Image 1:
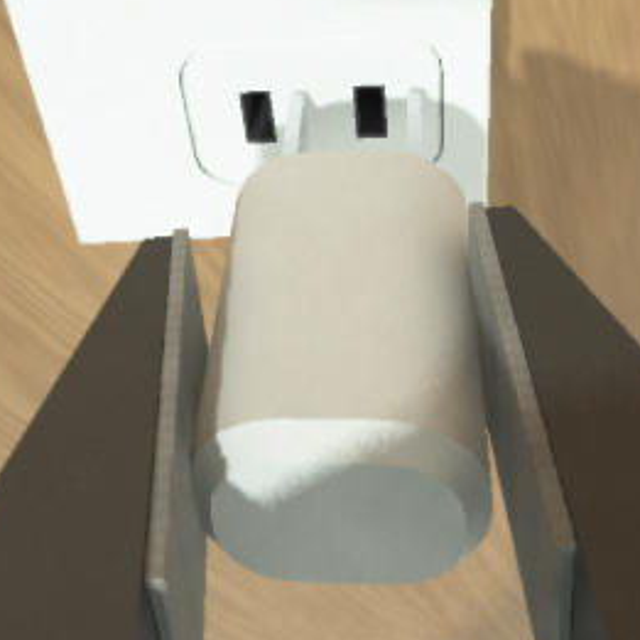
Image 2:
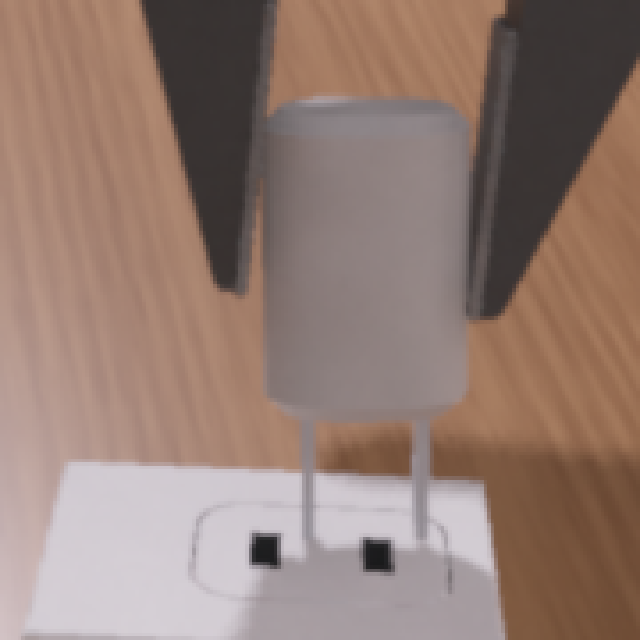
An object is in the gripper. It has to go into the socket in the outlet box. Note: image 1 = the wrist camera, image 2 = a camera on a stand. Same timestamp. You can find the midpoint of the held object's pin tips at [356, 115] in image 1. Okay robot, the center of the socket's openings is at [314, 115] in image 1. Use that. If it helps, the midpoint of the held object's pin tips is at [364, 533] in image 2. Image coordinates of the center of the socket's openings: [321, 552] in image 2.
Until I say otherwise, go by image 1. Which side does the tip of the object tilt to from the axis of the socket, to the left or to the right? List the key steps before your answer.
Tip at [356, 115]
30 mm back along its center line: [346, 328]
If it were straight, that would be at [368, 361]
The difference has a component of 20.9 px to the left
At about 11.39 px/mm, that's 20.9 / 11.39 = 1.8 mm
Its rear end leans asin(1.8 / 30) = 3° that way, so its tip points to the right
=> Right

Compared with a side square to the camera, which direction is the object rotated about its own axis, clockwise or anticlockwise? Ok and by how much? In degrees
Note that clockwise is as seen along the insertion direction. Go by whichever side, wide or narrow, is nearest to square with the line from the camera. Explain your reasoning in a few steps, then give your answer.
Across its tip, its midline runs from [292, 116] to [421, 113]
Square to the camera, that would run from [292, 111] to [421, 118]
So it's rolled about 5° anticlockwise
=> 5 deg anticlockwise

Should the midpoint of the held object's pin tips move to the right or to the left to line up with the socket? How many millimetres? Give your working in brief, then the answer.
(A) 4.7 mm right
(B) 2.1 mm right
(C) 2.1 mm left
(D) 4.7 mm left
Tip at [356, 115], socket at [314, 115]
Gap along the axis ≈ 1.9 mm
Pushed straight in, it lands at [355, 102]
Its miss has a component of 42.0 px to the right
Scale that way ≈ 8.91 px/mm
Offset = 42.0 / 8.91 = 4.7 mm
=> D

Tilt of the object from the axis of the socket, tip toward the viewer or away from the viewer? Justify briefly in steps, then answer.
Tip at [356, 115]
30 mm back along its center line: [346, 328]
If it were straight, that would be at [368, 361]
The difference has a component of 29.3 px toward the viewer
At about 6.67 px/mm, that's 29.3 / 6.67 = 4.4 mm
Its rear end leans asin(4.4 / 30) = 8° that way, so its tip points away from the viewer
=> Away

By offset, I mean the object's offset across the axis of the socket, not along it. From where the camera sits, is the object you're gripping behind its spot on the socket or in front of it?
In front

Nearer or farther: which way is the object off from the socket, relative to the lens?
Nearer
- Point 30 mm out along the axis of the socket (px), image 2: [335, 305]
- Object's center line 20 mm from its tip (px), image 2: [365, 362]
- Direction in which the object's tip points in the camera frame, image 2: [0.00, 0.96, 0.28]
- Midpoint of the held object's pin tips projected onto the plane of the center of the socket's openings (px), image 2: [363, 547]
